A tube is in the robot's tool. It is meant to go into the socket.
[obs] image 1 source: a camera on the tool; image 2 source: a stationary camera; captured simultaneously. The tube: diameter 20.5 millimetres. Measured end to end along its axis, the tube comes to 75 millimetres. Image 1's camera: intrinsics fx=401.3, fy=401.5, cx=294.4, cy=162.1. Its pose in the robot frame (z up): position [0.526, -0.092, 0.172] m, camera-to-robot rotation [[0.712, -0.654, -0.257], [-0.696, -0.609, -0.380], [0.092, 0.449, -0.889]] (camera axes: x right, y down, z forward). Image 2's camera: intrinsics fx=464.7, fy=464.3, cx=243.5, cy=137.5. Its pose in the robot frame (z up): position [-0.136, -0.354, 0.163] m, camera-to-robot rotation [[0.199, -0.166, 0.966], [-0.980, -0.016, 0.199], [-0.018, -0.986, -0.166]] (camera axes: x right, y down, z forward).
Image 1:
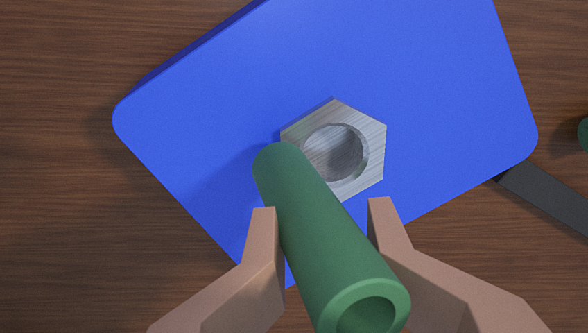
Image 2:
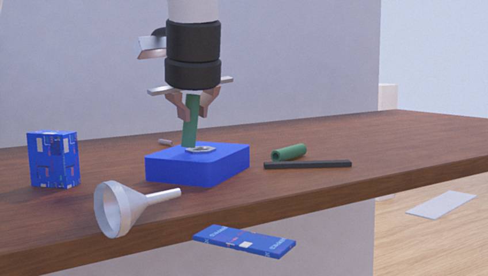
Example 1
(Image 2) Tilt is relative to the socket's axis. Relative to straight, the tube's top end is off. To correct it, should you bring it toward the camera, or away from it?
toward

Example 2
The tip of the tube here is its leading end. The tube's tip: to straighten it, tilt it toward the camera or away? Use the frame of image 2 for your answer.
Away, by 7°.

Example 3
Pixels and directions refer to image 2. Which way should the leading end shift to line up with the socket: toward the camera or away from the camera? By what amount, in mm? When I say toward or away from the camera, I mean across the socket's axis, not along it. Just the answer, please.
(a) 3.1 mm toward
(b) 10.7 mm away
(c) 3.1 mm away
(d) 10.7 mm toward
b

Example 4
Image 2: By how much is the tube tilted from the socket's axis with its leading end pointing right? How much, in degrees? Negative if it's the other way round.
-8
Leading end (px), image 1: [279, 167]
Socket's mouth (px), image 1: [333, 156]
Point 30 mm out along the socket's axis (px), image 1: [350, 198]
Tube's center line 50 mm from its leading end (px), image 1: [324, 247]
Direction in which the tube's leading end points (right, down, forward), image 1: [-0.26, -0.40, 0.88]
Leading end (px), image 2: [188, 147]
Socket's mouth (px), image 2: [200, 148]
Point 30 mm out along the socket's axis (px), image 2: [199, 128]
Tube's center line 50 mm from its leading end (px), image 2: [191, 112]
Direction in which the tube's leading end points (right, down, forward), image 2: [-0.10, 0.99, 0.03]
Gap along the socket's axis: 4.8 mm
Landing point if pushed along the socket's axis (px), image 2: [188, 150]
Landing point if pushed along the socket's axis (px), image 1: [278, 161]
